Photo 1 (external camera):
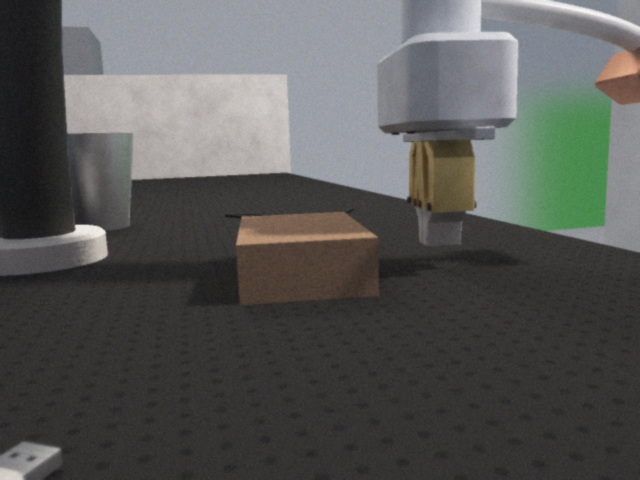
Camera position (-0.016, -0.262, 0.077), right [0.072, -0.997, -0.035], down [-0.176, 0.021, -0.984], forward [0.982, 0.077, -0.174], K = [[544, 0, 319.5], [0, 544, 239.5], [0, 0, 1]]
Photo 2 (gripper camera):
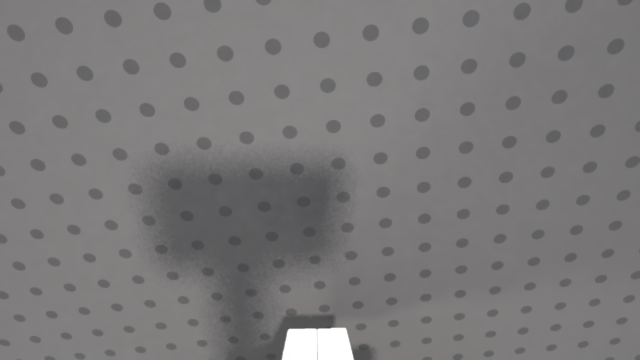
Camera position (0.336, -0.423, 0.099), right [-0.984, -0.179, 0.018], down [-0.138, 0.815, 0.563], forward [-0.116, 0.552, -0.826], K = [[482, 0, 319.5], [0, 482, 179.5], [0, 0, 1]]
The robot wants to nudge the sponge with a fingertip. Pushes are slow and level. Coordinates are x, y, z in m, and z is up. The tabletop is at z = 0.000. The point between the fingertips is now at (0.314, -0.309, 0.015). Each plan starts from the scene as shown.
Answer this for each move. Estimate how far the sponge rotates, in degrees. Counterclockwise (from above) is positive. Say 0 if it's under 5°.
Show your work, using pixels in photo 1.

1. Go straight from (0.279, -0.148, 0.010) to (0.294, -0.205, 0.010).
Center of mass: (300, 250)
Path: (162, 268) to (266, 261)
Looking along the push, its line passes 0.002 m left of the center of mass.
That leaves almost no lever to turn it.
Answer: 0

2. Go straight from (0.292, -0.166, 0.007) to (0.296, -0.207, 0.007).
Center of mass: (300, 250)
Path: (199, 268) to (269, 265)
Looking along the push, its line passes 0.001 m right of the center of mass.
That leaves almost no lever to turn it.
Answer: 0
